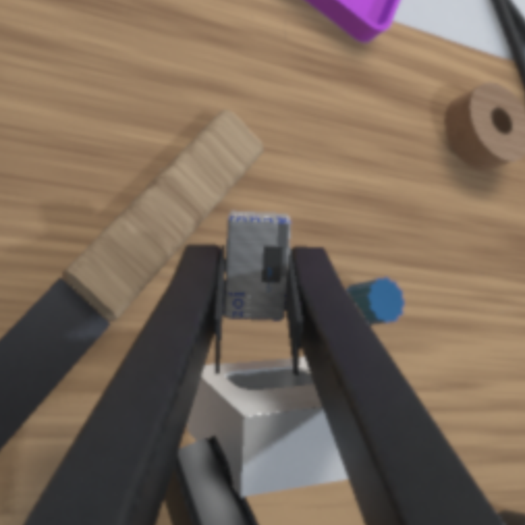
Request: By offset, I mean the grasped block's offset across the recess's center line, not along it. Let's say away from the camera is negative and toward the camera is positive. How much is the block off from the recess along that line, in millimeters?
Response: -12 mm

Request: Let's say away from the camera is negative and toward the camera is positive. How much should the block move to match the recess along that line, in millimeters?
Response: +12 mm

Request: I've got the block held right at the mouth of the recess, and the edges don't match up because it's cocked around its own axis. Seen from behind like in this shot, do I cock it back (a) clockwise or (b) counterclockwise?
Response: b

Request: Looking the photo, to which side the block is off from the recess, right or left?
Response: Left

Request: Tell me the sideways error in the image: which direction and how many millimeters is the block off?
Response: Left, 6 mm

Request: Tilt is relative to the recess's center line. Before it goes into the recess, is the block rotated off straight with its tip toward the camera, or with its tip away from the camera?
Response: It's rotated with its tip away from the camera.
